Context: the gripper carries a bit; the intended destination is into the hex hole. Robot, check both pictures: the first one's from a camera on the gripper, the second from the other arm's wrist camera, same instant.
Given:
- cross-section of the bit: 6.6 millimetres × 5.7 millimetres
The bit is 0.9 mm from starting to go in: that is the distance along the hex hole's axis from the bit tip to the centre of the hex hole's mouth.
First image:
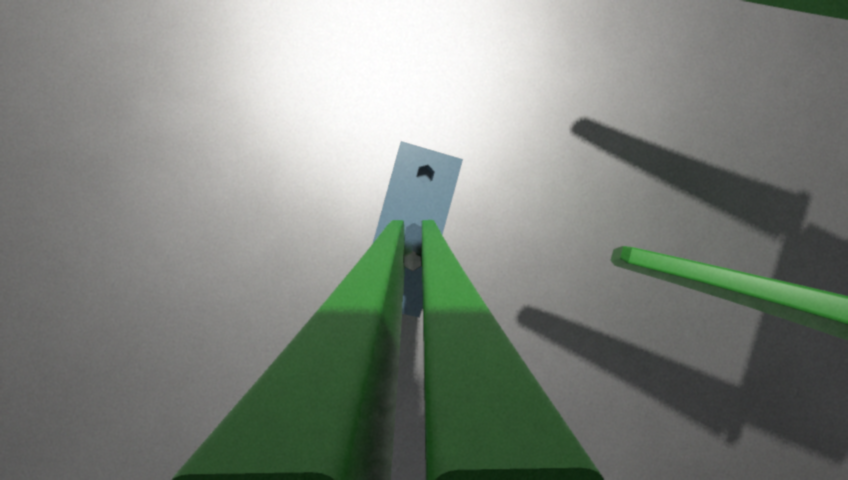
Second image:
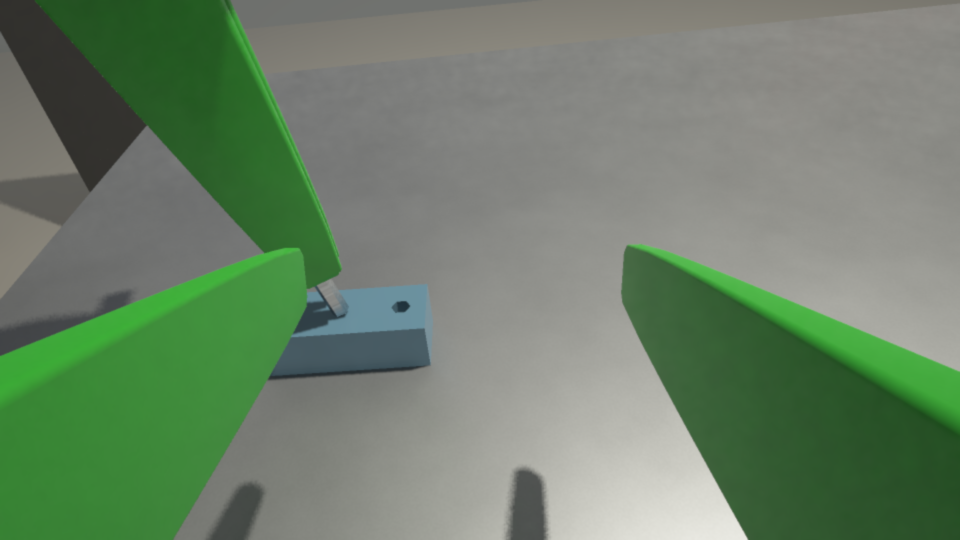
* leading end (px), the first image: (413,230)
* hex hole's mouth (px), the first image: (425,173)
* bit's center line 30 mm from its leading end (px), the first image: (412,257)
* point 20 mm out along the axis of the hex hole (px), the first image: (432,167)
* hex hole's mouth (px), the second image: (400,306)
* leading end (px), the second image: (341,311)
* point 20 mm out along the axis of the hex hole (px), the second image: (392,264)
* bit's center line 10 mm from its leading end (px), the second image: (328,291)
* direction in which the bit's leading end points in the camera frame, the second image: [0.32, 0.76, 0.57]
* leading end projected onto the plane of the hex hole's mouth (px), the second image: (342,313)
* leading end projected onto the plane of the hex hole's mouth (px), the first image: (413,230)
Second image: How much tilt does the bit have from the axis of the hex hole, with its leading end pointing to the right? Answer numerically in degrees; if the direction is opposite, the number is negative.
14.4
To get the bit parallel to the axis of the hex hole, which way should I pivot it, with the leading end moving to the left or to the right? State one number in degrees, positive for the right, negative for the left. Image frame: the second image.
-14.4
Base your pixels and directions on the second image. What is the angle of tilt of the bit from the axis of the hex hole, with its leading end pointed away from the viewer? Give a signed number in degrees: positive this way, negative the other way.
-5.6
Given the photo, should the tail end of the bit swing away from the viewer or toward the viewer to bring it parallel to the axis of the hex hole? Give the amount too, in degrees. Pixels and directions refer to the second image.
toward, 5.6°
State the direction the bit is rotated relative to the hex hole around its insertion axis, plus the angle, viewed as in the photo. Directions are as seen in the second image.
counterclockwise, 16.7°
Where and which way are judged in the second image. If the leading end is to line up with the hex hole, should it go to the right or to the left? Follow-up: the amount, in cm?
right, 2.16 cm
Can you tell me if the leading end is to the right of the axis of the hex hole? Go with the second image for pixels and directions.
no
